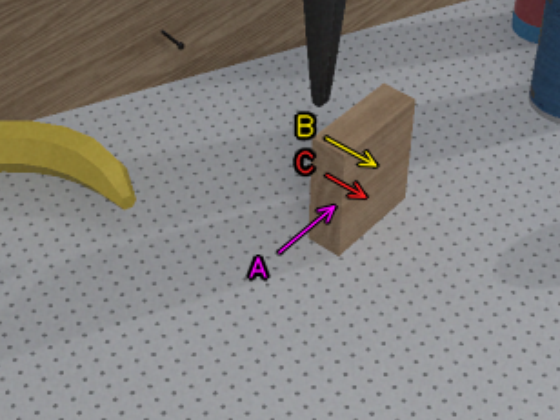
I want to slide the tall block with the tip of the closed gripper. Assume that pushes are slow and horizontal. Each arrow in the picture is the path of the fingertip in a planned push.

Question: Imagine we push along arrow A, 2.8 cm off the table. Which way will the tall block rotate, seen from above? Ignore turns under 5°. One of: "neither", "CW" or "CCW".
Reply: neither
